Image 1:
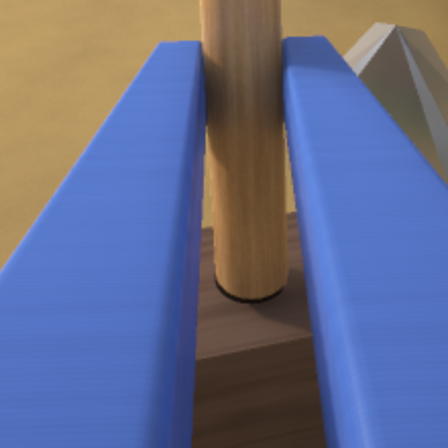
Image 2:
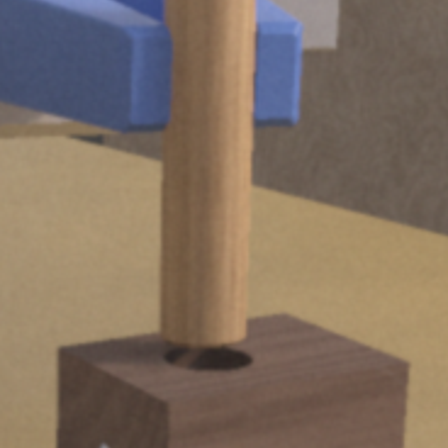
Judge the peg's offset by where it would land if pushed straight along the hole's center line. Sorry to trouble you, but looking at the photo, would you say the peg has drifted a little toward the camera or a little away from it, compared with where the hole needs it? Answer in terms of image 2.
away
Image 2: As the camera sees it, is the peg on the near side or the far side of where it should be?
the far side
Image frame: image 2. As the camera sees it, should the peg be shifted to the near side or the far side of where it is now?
the near side
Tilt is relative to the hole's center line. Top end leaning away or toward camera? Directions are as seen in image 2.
away
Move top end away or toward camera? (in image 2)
toward
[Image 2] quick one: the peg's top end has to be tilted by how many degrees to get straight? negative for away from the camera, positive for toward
+2°
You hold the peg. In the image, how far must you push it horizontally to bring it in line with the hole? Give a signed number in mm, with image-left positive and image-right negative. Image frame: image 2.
-1.0 mm
